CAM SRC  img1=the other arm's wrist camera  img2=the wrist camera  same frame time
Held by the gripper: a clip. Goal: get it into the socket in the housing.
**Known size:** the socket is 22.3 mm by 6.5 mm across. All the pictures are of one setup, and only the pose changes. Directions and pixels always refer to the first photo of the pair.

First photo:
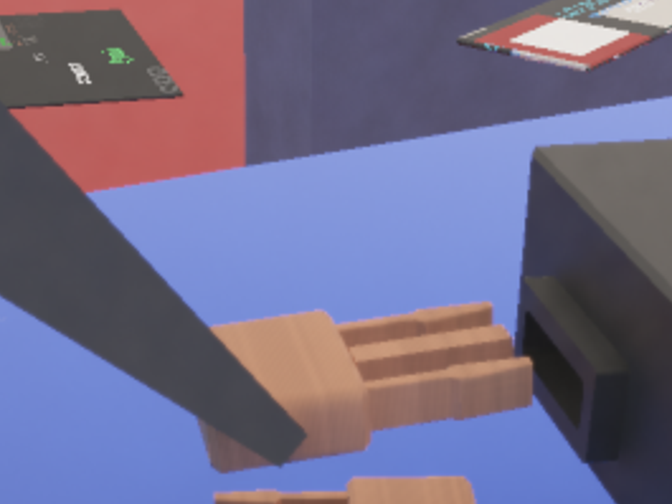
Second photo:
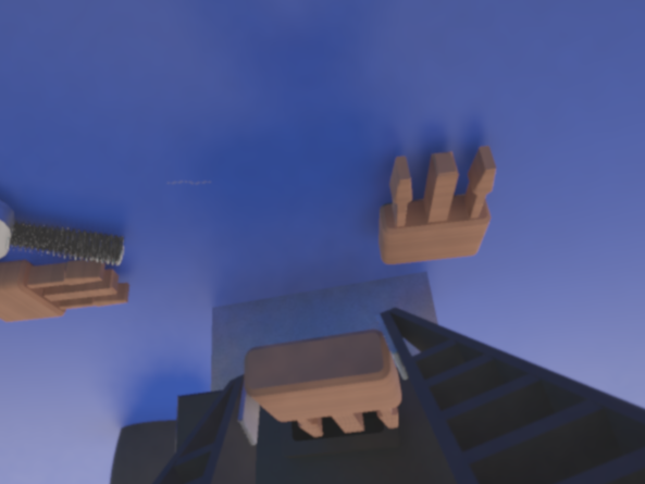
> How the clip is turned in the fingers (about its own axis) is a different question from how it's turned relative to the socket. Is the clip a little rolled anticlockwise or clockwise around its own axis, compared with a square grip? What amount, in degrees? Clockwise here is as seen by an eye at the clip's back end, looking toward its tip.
14.8° clockwise
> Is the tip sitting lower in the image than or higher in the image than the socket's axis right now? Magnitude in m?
0.002 m higher
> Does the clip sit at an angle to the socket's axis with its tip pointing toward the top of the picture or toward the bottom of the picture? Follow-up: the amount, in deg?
4.1° up
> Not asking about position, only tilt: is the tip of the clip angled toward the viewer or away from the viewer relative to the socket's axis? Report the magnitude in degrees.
3.7° toward
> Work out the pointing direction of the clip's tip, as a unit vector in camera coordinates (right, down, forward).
[0.98, -0.18, 0.12]
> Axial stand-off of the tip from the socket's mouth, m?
0.004 m

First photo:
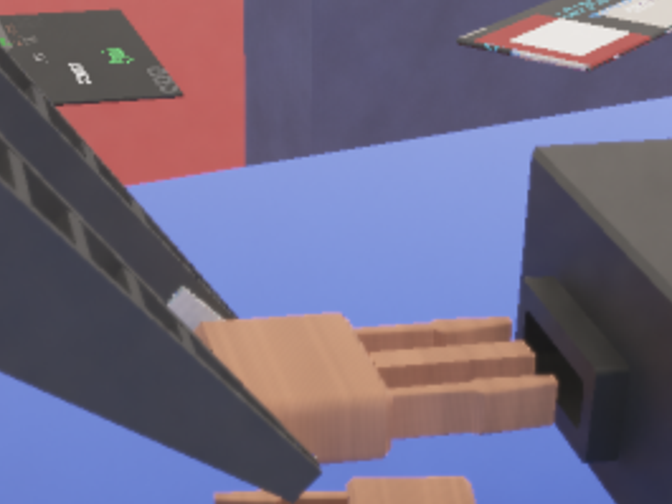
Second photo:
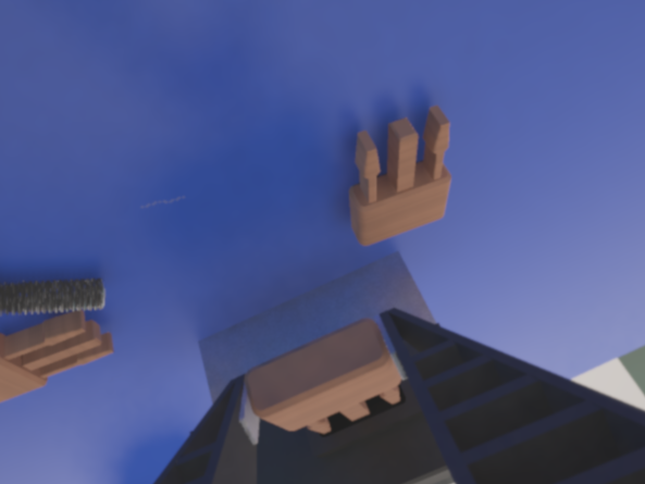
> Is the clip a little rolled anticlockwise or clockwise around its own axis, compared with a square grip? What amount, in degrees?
0.0°
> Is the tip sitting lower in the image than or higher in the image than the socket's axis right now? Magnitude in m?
0.000 m
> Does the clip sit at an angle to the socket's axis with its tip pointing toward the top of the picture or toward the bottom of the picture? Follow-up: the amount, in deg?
0.0°
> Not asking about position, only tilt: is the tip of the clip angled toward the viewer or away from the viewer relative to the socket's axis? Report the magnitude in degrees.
0.0°
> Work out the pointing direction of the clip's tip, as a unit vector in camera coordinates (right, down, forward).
[0.97, -0.12, 0.20]
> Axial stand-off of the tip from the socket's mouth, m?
0.003 m

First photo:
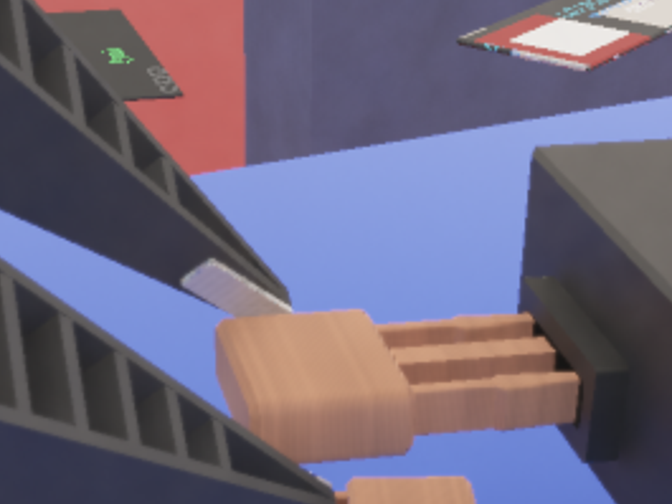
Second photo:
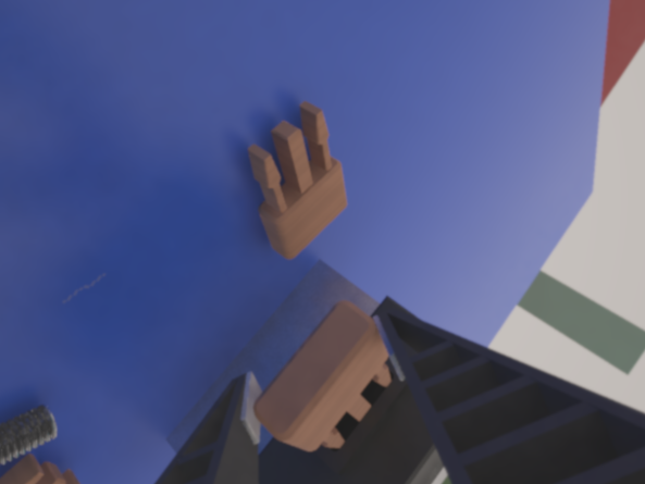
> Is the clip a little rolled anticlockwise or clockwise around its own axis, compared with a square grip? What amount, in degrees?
27.7° anticlockwise
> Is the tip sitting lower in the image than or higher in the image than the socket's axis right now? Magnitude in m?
0.000 m
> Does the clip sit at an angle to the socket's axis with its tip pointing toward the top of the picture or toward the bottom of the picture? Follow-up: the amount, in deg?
0.0°
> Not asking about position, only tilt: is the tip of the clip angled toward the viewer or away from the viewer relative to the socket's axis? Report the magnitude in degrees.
0.1° toward
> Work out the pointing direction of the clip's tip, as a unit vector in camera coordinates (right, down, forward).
[0.97, -0.12, 0.20]
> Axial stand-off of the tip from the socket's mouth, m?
0.000 m
